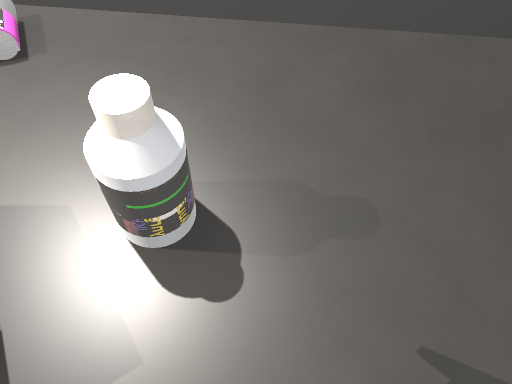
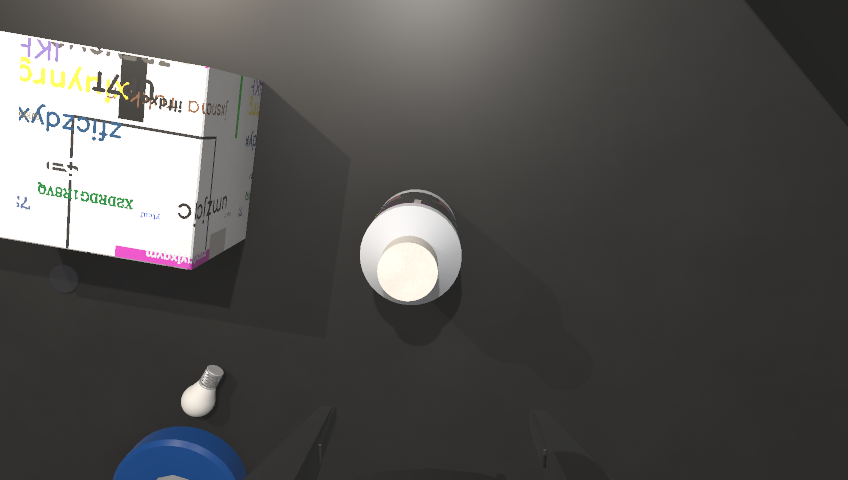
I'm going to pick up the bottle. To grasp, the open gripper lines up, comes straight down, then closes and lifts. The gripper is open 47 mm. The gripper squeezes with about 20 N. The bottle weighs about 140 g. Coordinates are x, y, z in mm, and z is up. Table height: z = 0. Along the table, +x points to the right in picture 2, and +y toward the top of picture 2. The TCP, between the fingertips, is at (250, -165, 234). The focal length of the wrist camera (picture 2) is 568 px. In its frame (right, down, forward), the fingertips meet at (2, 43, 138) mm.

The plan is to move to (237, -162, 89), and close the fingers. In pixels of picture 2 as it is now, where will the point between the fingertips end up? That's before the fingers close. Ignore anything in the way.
(410, 262)

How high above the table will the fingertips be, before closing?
89 mm

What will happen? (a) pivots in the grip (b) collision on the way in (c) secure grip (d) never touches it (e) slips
c

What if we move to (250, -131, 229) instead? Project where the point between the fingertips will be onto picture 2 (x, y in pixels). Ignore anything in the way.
(433, 273)

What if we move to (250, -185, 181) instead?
(433, 391)

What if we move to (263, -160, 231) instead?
(487, 388)
